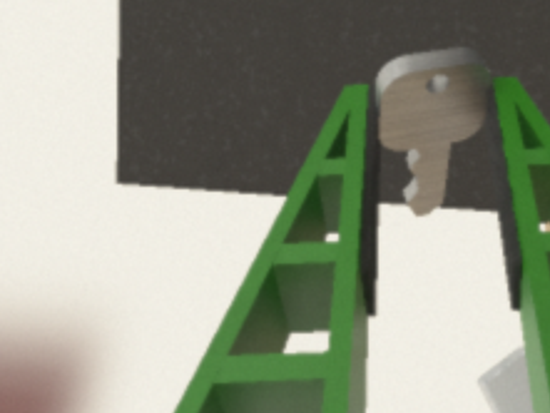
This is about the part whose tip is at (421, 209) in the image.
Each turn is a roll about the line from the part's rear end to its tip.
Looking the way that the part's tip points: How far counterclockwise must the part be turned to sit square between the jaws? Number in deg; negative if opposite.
-13

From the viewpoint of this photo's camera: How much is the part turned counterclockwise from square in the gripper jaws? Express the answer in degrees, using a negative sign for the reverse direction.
13
